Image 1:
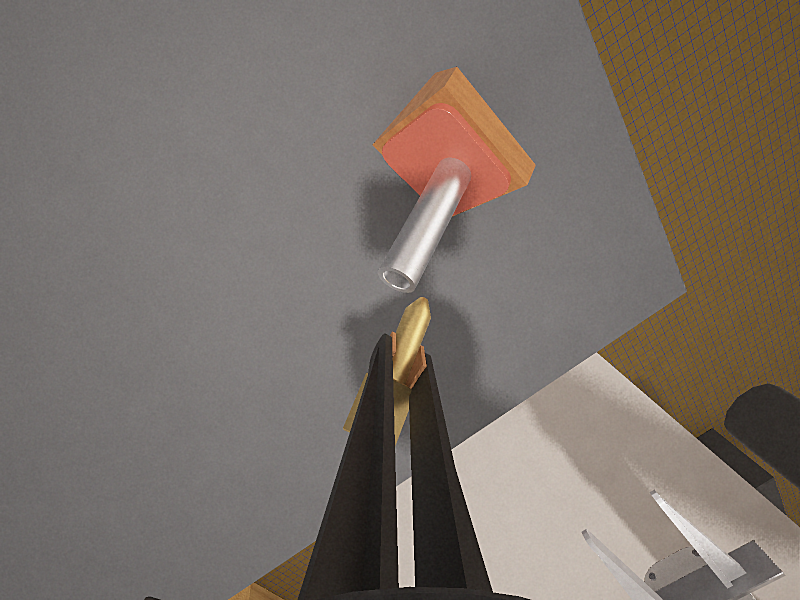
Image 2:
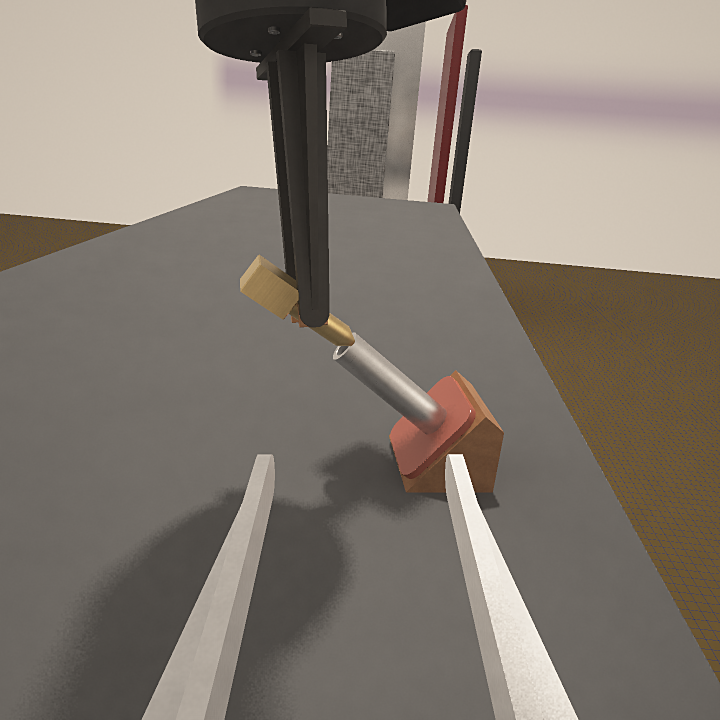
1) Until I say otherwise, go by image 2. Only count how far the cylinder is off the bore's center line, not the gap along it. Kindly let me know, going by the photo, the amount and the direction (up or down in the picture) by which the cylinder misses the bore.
Up, 3.8 mm
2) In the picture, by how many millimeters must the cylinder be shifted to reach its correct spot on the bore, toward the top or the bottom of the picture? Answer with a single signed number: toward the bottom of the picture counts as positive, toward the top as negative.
+3.8 mm
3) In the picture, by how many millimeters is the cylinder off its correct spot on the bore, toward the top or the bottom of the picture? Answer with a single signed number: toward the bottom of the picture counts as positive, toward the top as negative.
-3.8 mm
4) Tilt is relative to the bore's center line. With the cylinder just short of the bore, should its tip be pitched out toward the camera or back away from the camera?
Out toward the camera
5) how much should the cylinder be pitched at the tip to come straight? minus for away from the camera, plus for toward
+6°
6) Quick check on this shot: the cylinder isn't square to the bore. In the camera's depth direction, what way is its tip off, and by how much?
Away from the camera, 6°
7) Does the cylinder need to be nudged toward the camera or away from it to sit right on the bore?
Away from it
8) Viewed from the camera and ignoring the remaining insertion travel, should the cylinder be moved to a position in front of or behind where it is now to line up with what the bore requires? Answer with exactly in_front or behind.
behind
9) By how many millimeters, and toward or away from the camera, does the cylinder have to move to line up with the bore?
13.4 mm away from the camera.
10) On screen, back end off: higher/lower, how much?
Lower, 5°
